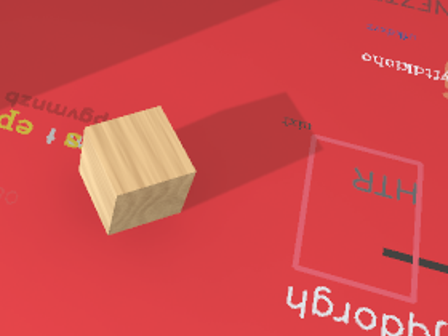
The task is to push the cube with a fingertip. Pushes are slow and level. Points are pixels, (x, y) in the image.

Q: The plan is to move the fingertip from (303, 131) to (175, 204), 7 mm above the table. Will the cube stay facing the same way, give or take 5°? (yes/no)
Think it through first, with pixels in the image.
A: In the image, it goes mostly left.
The center of mass is at (133, 171). Projected to the push's height, it's at (131, 179).
The push's line passes below the center of mass.
Pushing left, below the center of mass, turns it clockwise.
Answer: no
